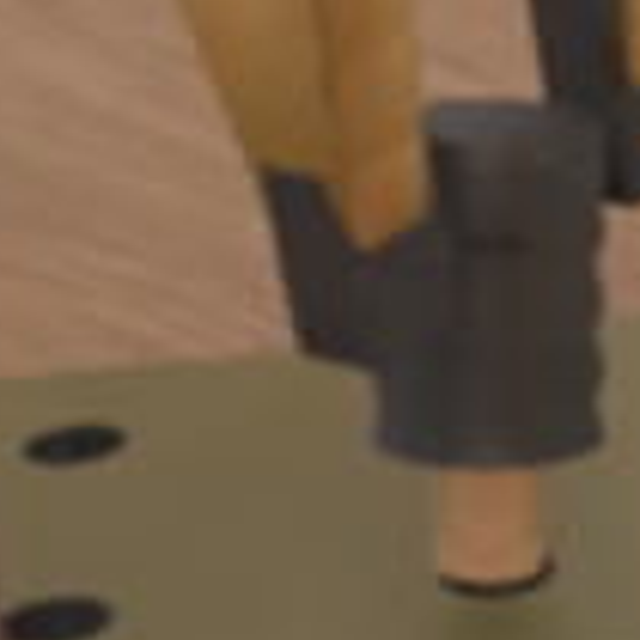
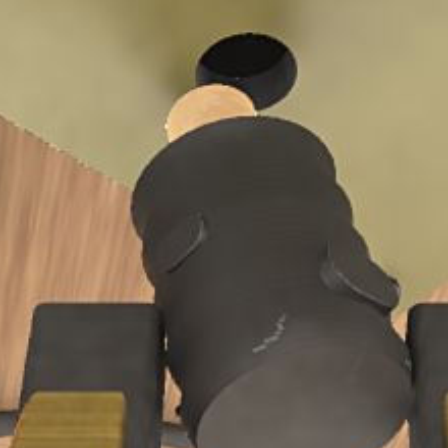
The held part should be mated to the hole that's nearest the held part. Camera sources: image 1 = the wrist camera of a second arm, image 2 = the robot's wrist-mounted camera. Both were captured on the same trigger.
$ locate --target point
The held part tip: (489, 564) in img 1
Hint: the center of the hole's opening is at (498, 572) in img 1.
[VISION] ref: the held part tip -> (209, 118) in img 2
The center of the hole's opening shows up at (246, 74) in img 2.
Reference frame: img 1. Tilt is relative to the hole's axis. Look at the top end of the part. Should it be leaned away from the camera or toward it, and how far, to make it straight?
Toward the camera, 5 degrees
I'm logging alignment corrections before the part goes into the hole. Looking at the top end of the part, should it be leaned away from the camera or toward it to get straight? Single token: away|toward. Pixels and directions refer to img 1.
toward
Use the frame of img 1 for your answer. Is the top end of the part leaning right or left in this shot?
Right.
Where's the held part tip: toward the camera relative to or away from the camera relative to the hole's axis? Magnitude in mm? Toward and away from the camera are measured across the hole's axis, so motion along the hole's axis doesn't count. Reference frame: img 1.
4.4 mm toward
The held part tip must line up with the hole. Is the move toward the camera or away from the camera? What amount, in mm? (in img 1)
4.4 mm away
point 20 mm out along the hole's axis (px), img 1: (474, 333)
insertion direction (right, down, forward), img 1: [0.04, 0.91, 0.41]
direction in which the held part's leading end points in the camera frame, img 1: [-0.03, 0.95, 0.31]
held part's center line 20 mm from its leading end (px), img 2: (260, 278)
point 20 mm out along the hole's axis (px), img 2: (269, 233)
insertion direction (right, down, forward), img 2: [-0.11, -0.73, 0.67]
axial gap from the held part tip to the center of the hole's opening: 2.7 mm
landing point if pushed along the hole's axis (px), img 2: (207, 98)
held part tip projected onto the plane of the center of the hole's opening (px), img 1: (492, 596)
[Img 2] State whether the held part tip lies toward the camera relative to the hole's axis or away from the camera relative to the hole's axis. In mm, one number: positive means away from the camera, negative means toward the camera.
2.3
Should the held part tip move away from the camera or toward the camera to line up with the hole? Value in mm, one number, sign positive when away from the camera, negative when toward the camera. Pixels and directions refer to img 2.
-2.3
